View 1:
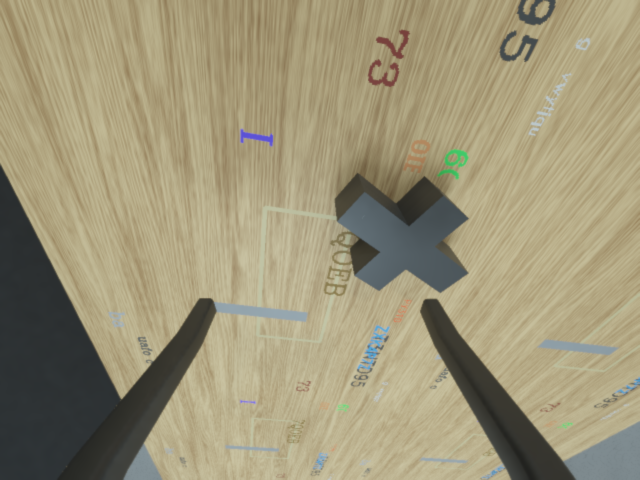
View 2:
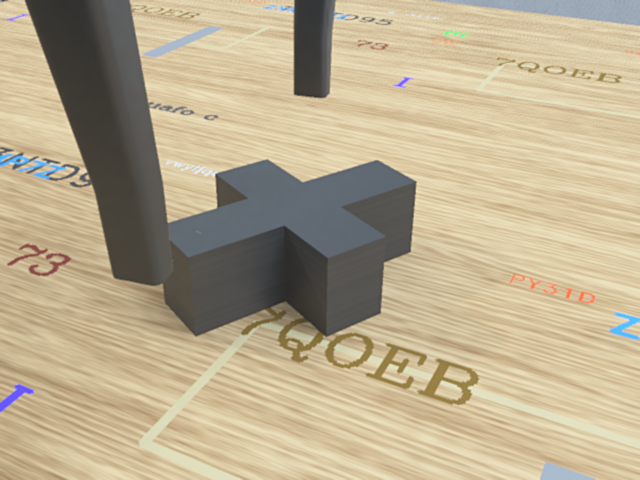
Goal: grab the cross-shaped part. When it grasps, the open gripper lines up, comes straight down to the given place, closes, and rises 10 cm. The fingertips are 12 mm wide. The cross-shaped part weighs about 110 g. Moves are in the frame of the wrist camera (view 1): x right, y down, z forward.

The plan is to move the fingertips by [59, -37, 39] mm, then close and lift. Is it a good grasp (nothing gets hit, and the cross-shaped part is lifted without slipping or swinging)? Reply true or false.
true

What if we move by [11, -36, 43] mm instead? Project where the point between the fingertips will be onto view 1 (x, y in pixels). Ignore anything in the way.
[334, 238]

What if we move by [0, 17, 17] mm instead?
[318, 327]
